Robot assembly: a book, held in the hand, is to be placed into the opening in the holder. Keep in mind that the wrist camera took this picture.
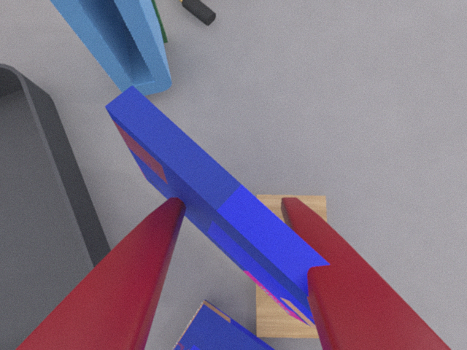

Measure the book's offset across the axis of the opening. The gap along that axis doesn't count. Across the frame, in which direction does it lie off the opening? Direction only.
right
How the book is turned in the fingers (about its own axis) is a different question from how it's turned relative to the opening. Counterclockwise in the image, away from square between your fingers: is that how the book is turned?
No
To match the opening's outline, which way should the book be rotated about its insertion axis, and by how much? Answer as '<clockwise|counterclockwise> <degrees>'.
counterclockwise 9
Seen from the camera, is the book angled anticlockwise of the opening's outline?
No
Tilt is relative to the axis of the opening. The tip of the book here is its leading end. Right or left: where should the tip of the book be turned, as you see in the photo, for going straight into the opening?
right
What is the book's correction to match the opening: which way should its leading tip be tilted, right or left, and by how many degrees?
Right, 33 degrees
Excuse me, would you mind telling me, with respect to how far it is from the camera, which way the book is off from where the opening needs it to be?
Too far from the camera
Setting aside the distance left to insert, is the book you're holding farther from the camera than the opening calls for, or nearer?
Farther
